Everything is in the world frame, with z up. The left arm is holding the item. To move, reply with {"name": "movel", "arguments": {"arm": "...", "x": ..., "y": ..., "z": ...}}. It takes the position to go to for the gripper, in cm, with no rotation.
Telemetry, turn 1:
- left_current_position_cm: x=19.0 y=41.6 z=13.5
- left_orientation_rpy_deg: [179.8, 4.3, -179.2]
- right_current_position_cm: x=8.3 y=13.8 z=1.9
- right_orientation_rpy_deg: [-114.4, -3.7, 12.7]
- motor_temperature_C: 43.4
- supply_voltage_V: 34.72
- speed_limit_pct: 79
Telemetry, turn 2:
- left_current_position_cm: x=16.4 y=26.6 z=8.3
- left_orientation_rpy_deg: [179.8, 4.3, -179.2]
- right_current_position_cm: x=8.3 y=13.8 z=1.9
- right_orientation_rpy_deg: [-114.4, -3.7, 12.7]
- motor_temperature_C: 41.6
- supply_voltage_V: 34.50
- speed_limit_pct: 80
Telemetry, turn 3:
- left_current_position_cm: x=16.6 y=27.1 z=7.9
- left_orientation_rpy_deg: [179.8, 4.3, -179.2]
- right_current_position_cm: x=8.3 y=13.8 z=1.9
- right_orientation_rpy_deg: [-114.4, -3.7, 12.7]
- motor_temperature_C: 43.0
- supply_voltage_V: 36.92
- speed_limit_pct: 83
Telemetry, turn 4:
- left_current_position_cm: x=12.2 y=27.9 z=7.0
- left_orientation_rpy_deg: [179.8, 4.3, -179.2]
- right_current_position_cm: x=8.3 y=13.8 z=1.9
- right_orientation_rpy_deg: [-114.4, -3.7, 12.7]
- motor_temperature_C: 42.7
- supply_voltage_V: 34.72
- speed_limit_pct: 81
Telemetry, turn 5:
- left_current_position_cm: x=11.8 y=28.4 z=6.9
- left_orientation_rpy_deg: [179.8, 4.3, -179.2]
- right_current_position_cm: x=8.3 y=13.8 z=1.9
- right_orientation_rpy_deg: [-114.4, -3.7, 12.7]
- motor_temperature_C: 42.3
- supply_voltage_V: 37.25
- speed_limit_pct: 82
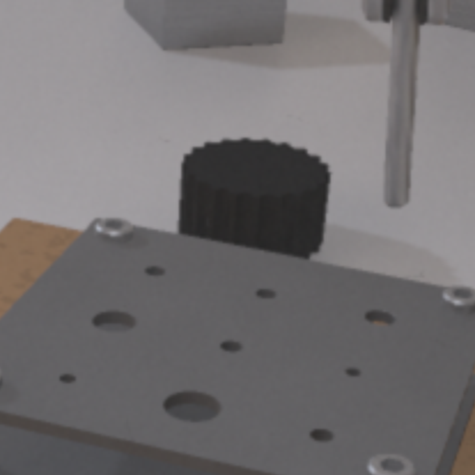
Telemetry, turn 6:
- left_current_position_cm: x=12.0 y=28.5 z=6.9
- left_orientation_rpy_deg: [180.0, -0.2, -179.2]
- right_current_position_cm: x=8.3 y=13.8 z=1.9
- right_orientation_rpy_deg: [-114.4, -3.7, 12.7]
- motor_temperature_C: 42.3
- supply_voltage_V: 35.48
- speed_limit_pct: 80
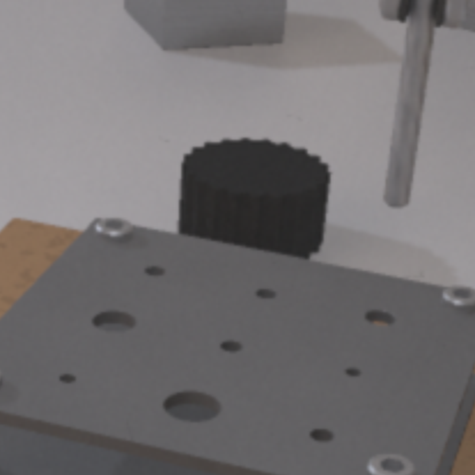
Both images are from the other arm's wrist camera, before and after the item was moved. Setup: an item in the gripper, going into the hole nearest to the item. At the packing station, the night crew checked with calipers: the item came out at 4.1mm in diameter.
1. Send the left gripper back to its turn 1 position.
{"name": "movel", "arguments": {"arm": "left", "x": 19.0, "y": 41.6, "z": 13.5}}

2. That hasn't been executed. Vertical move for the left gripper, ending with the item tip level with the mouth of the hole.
{"name": "movel", "arguments": {"arm": "left", "x": 12.0, "y": 28.5, "z": 4.9}}
